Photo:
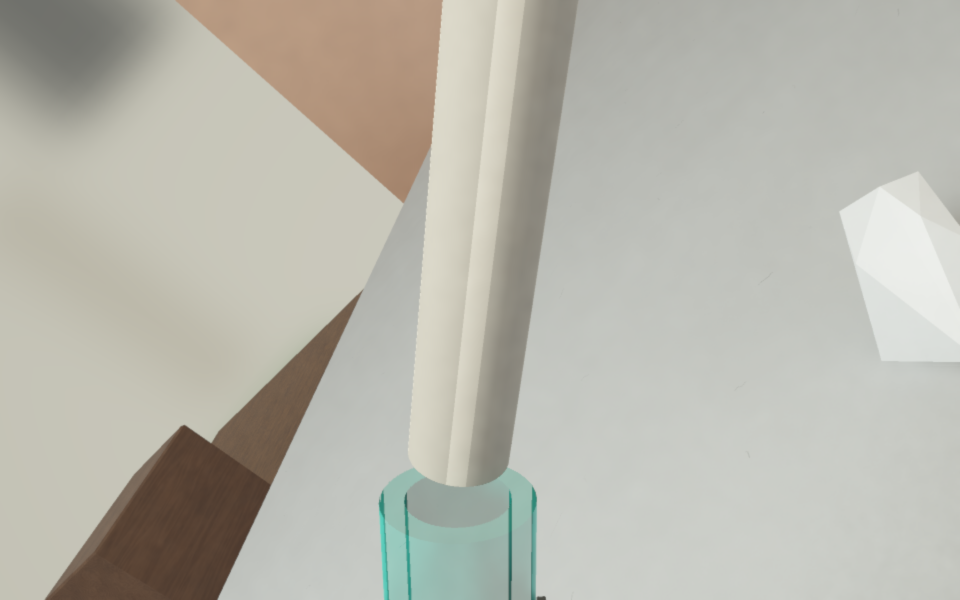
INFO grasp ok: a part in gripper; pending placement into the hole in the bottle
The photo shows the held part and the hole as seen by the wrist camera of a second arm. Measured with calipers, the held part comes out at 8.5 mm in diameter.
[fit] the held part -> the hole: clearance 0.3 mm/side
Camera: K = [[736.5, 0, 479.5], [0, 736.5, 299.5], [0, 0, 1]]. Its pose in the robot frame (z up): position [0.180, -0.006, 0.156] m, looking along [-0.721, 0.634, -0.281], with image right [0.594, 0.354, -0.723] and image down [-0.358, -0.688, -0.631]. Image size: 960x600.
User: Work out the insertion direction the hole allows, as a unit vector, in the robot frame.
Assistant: [-0.54, -0.48, -0.69]
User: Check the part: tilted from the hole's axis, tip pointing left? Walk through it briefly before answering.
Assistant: Tip at (458, 453)
30 mm back along its center line: (500, 87)
If it were straight, that would be at (451, 79)
The difference has a component of 46.8 px right
At about 14.36 px/mm, that's 46.8 / 14.36 = 3.3 mm
Its rear end leans asin(3.3 / 30) = 6° that way, so its tip points left
Final answer: yes
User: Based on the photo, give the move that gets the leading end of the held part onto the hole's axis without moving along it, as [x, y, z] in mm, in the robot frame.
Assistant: [-0.2, 0.1, 0.1]
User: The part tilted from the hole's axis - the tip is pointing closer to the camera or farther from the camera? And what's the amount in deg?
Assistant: farther, 10 degrees
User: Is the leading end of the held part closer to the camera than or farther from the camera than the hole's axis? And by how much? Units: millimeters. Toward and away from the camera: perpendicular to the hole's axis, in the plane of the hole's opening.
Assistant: closer, 0.2 mm
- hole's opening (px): (458, 497)
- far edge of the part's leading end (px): (459, 423)
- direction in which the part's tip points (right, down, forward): [-0.10, 0.90, 0.43]
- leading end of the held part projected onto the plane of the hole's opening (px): (459, 498)
